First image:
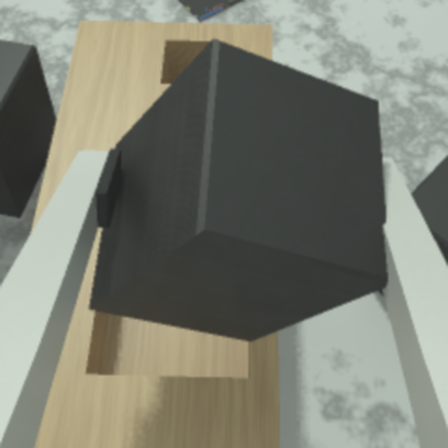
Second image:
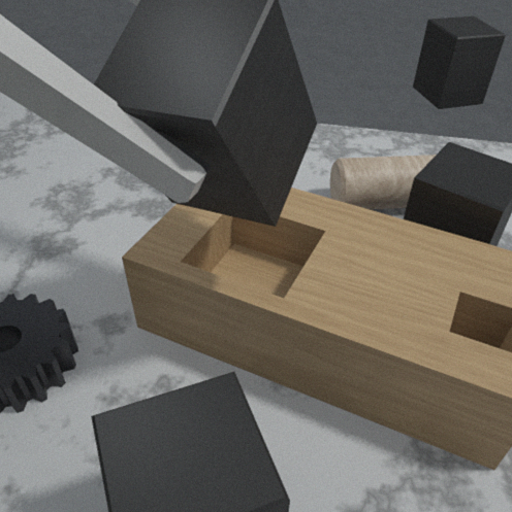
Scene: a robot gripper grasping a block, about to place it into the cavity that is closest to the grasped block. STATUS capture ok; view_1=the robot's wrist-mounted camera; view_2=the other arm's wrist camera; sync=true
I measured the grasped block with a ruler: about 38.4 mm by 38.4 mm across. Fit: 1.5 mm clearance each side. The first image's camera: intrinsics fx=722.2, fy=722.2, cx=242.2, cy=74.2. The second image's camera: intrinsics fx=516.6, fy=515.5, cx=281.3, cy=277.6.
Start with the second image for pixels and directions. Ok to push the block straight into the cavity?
Not yet. Swing the block's upper end 19 degrees right and 24 degrees away from the camera, pivoting on its leading end. Shift the block 4 mm right and 2 mm away from the camera. Then push it straight in.
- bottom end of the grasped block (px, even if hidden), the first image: (180, 242)
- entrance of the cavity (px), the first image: (173, 297)
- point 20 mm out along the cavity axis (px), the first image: (169, 263)
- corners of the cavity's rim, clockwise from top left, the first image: (107, 227), (251, 230), (250, 377), (85, 374)
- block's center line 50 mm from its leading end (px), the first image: (300, 157)
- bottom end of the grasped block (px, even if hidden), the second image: (244, 165)
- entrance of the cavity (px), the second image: (256, 245)
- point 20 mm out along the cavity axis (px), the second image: (256, 202)
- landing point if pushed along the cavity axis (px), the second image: (245, 248)
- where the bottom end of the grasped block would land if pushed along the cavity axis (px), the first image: (186, 308)

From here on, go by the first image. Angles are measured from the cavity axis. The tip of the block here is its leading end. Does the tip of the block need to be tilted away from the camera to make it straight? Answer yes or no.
no

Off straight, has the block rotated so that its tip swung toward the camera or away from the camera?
Away from the camera
